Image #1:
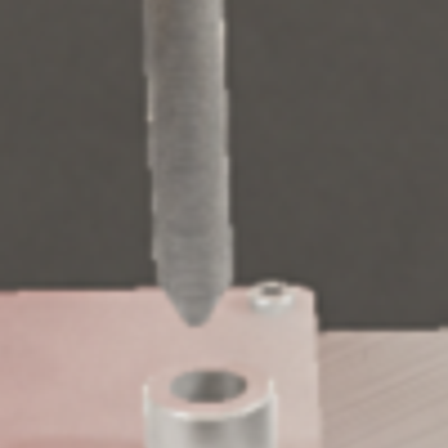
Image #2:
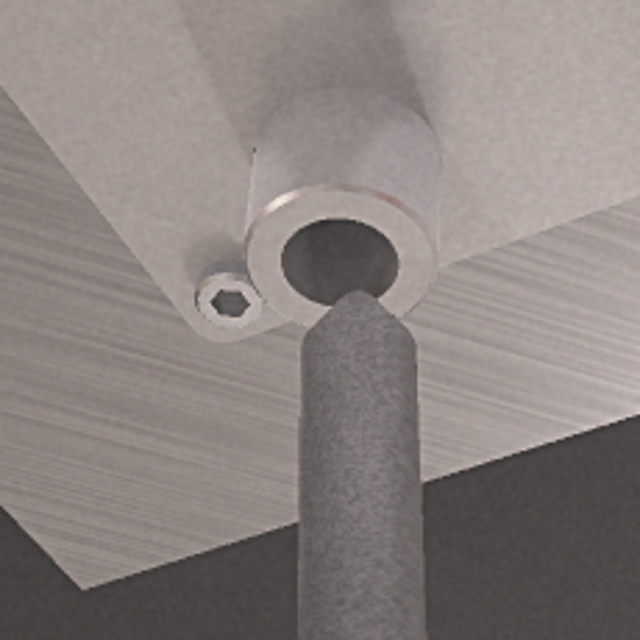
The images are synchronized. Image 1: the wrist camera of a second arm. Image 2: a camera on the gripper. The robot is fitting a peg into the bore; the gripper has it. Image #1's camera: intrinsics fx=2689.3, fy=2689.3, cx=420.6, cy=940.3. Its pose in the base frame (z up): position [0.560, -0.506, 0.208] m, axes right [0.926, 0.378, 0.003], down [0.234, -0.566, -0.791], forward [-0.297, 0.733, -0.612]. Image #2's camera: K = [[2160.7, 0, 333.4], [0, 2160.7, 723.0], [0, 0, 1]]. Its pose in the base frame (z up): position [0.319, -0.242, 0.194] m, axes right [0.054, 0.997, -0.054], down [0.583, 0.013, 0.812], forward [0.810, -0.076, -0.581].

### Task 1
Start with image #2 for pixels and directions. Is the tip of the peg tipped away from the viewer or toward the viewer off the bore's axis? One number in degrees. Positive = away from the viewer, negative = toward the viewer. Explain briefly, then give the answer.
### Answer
If it were straight, the peg would be seen about 44° from end-on
It's seen about 42° from end-on
Its tail end leans 44 - 42 = 2° toward the viewer, so its tip points away from the viewer
So: 2

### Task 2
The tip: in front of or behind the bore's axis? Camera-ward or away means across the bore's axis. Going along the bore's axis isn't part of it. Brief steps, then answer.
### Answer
Image #2: tip at [357, 304], bore at [340, 263]
Image #1: tip at [195, 322], bore at [208, 386]
Let g be the gap along the axis, d the offset away from image #2's camera, and s the offset to the right in image #2
s ≈ 1.6 mm
In image #2 it looks 2.8 mm out along the axis: 0.68 g + 0.74 d - 0.01 s = 2.8
In image #1 it looks 7.2 mm out along the axis: 0.9 g - 0.24 d + 0.37 s = 7.2
Solving: g = 6.7 mm, d = -2.4 mm
So: in front

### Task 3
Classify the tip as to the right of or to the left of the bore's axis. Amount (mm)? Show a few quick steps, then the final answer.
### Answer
Tip at [357, 304], bore at [340, 263]
Gap along the axis ≈ 6.7 mm
Pushed straight in, it lands at [362, 242]
Its miss has a component of 20.5 px to the right
Scale that way ≈ 13.21 px/mm
Offset = 20.5 / 13.21 = 1.6 mm
So: 1.6 mm right

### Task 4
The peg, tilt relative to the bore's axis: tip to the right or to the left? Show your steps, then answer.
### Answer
Tip at [357, 304]
20 mm back along its center line: [360, 506]
If it were straight, that would be at [343, 510]
The difference has a component of 16.4 px to the right
At about 14.7 px/mm, that's 16.4 / 14.7 = 1.1 mm
Its tail end leans asin(1.1 / 20) = 3° that way, so its tip points to the left
So: left

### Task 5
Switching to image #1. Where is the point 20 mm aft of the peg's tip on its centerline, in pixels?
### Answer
[188, 147]

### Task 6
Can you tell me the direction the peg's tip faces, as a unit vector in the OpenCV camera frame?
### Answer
[-0.01, 0.83, 0.56]

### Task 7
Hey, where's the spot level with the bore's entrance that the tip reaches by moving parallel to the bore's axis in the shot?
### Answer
[198, 376]

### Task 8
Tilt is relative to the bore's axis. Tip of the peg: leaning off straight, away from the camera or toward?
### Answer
Toward

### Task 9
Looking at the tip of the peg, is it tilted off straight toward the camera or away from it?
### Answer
Toward

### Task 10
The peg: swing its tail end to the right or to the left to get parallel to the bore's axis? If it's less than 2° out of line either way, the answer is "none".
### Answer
none
